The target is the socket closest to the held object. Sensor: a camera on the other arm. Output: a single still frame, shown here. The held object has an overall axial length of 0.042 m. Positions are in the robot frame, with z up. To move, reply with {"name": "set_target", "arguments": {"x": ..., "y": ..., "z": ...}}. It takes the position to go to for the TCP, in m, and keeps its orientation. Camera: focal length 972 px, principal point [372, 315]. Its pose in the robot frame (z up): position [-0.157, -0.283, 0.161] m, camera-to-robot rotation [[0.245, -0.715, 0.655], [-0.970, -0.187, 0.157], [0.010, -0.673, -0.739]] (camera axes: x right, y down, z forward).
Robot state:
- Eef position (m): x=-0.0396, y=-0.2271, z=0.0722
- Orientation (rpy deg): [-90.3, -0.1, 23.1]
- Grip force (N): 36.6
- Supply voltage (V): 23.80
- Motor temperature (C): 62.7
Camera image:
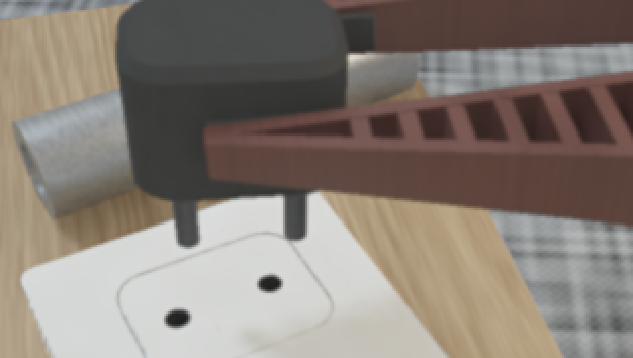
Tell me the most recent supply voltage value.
23.80 V

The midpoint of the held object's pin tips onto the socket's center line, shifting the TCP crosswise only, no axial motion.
{"name": "set_target", "arguments": {"x": -0.0409, "y": -0.2224, "z": 0.0722}}
